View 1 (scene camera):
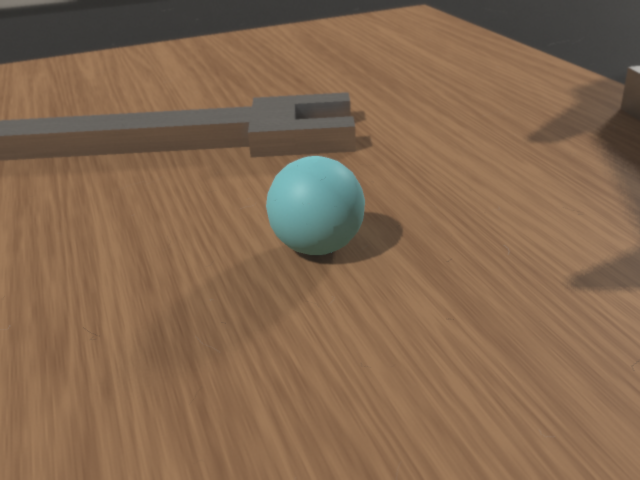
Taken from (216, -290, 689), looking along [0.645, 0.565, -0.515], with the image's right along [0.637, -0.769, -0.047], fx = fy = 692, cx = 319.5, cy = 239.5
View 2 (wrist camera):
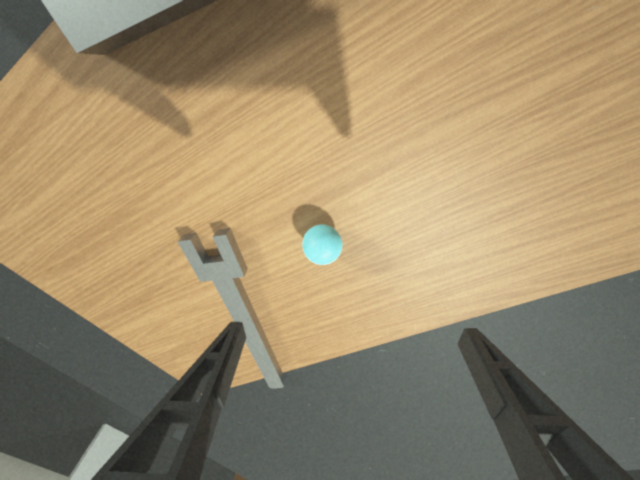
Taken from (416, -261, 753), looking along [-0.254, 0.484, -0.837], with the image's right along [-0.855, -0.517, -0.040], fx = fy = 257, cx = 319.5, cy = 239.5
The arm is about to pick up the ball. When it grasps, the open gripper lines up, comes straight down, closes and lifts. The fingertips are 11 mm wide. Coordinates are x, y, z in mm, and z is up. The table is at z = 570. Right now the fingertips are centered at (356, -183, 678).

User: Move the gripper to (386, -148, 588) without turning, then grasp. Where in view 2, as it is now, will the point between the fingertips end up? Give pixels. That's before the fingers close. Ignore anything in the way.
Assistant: (287, 244)

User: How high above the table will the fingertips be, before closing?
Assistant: 18 mm

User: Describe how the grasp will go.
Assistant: It's held firmly, and lifts cleanly.

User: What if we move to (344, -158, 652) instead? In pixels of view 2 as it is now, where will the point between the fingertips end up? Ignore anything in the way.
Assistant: (341, 325)

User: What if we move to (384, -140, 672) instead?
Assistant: (258, 346)
